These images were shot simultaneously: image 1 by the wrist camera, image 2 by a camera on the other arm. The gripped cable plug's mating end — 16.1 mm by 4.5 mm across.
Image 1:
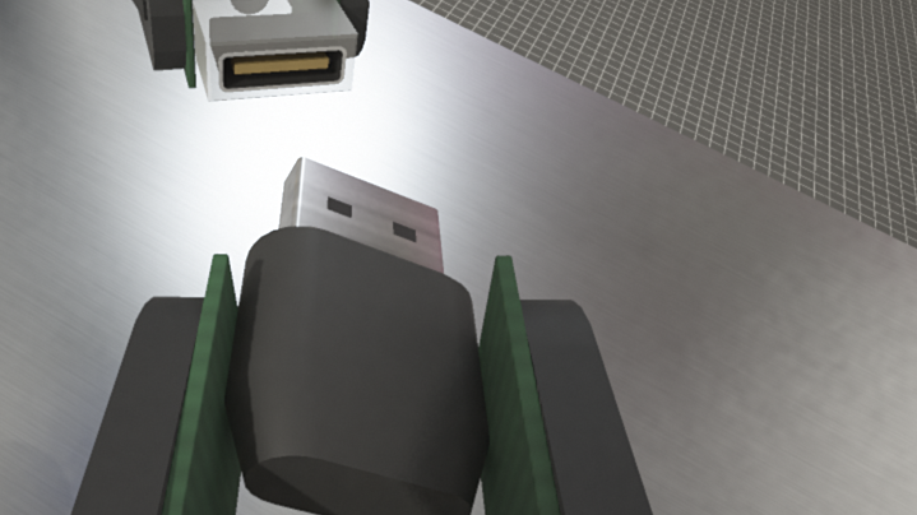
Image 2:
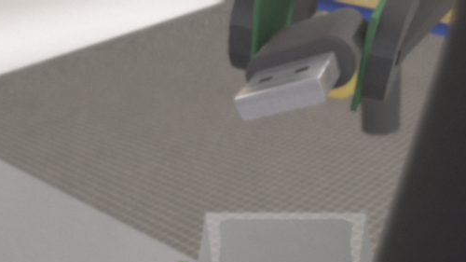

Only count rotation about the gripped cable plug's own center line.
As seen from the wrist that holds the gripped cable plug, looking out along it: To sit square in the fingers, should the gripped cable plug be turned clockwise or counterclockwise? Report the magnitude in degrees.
counterclockwise, 27.5 deg
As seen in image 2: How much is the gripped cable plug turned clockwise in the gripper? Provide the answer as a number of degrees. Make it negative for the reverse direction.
-27.5
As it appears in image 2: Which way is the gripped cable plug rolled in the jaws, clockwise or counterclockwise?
counterclockwise
